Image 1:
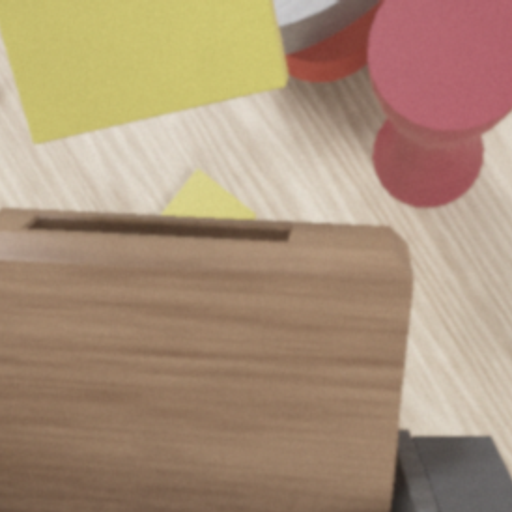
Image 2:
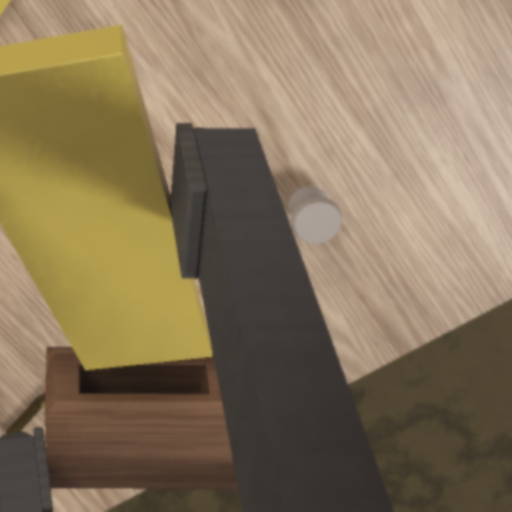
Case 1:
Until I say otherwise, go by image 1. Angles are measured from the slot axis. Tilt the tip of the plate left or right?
Left
